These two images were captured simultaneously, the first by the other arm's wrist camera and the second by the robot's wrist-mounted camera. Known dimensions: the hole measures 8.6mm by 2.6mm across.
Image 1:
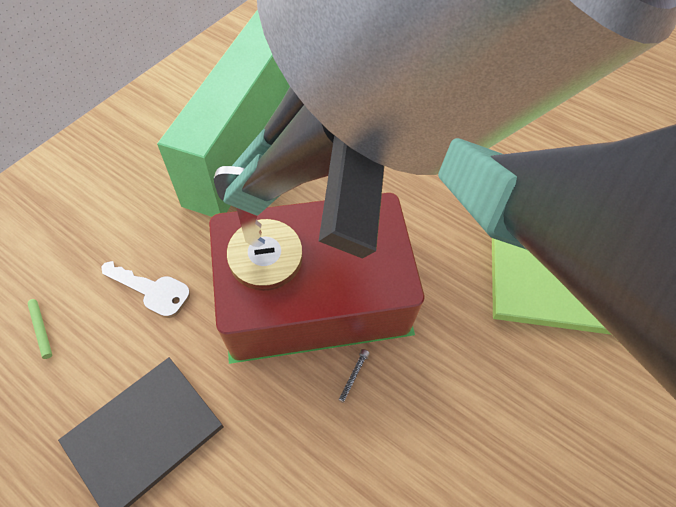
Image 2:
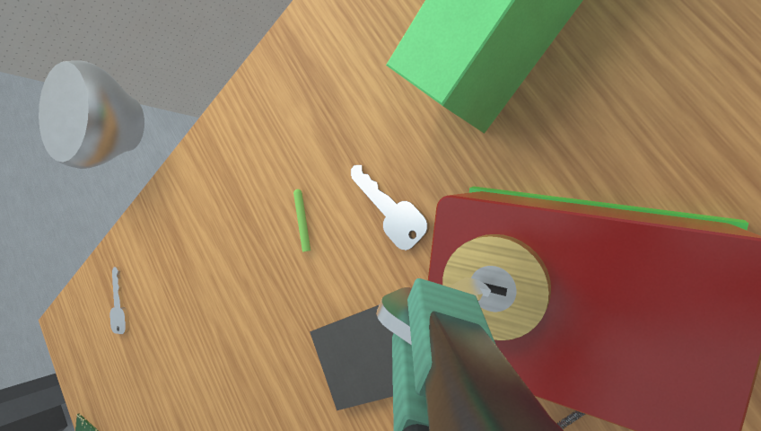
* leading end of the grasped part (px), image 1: (256, 244)
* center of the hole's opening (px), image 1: (264, 251)
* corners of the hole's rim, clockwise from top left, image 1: (254, 249), (274, 247), (275, 252), (254, 255)
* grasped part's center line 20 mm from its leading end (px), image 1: (250, 218)
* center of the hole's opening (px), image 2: (492, 288)
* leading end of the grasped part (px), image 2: (480, 284)
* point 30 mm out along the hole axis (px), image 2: (460, 320)
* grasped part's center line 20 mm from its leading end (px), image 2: (457, 300)
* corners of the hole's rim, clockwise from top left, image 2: (478, 281), (507, 288), (506, 296), (477, 289)
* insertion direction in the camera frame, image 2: [0.48, -0.10, 0.87]
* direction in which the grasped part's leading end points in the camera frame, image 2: [0.48, -0.06, 0.87]
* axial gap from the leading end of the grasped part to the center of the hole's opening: 3.8 mm
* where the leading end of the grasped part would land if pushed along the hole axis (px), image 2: (483, 281)
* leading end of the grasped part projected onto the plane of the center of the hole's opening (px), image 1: (257, 249)
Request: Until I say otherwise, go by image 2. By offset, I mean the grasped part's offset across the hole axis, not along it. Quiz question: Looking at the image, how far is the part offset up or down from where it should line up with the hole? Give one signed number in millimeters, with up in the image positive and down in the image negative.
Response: +1.8 mm
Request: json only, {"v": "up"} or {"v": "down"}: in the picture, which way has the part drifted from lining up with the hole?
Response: {"v": "up"}
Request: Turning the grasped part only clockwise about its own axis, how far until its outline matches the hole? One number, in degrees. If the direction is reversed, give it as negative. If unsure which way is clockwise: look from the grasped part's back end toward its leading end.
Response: -16
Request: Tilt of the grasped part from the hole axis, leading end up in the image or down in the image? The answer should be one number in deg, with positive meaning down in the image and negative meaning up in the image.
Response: 3
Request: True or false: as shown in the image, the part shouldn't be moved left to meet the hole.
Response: True
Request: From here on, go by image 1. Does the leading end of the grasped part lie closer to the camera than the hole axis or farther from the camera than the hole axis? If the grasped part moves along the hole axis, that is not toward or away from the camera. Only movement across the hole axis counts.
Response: farther
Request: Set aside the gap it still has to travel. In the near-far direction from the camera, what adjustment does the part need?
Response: Move it nearer the camera.
